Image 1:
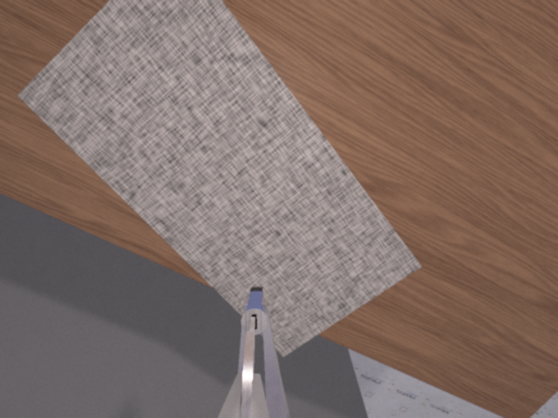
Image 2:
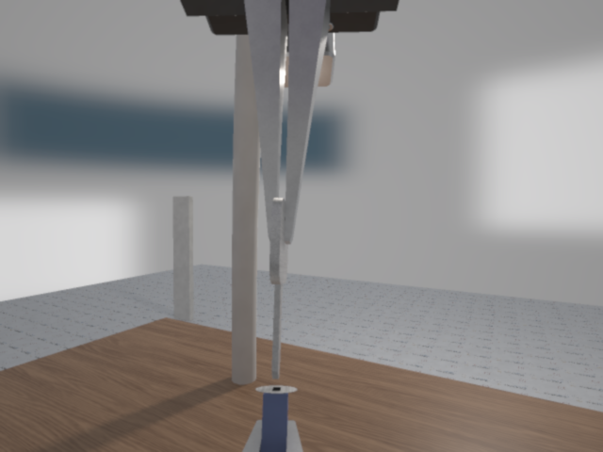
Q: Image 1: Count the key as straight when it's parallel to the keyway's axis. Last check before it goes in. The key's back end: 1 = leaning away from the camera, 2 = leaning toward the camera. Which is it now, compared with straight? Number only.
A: 1
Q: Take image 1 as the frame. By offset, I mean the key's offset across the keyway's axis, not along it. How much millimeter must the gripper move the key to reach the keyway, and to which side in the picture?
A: 1 mm to the right
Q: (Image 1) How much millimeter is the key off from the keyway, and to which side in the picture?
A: 1 mm to the left
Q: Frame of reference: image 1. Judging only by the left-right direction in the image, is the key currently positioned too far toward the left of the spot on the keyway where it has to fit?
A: Yes
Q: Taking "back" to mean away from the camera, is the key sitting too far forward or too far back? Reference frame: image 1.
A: too far forward
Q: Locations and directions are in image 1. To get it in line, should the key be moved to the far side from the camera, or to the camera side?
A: To the far side from the camera, 2 mm.
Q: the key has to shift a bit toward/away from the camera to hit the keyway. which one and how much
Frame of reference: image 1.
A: away, 2 mm
